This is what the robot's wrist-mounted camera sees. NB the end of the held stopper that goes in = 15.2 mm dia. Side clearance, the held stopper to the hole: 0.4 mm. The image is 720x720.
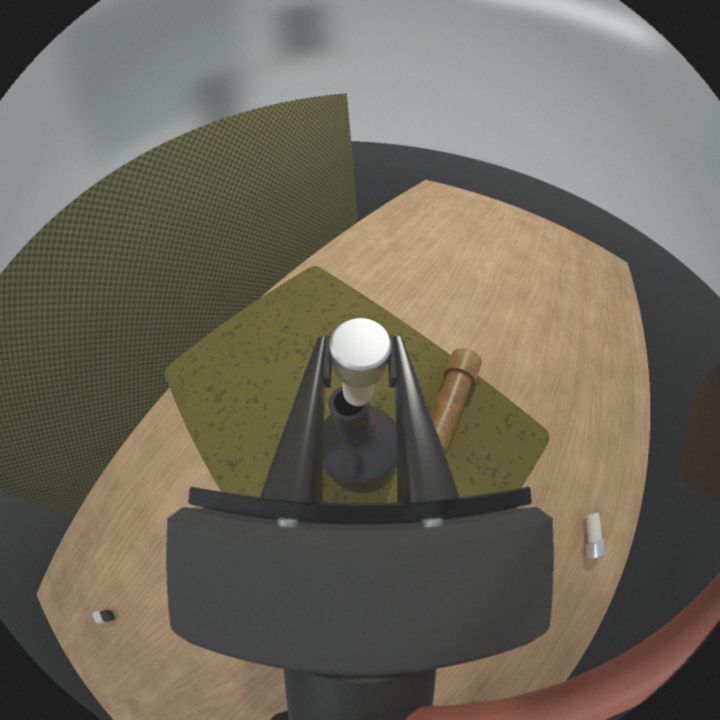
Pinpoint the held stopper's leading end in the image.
(357, 392)

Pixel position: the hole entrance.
(348, 402)

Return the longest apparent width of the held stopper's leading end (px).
29 px

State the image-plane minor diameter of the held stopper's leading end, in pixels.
27 px

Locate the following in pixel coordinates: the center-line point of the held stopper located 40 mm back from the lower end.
(360, 350)

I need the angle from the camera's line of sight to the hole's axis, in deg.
26 deg

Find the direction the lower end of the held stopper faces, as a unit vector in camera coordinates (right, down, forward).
[-0.03, 0.48, 0.88]

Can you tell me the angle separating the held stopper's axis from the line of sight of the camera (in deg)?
22 deg

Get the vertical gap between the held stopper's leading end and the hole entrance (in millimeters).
10 mm

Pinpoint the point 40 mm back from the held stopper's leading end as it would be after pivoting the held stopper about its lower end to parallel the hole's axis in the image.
(350, 341)

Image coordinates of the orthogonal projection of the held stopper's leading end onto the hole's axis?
(346, 393)

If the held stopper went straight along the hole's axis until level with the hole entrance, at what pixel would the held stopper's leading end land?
(359, 400)

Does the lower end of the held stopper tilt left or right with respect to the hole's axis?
Left

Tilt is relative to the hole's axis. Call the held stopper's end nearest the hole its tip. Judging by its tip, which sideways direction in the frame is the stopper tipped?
Left

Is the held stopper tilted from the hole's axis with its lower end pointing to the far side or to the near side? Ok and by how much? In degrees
Far side, 6 deg
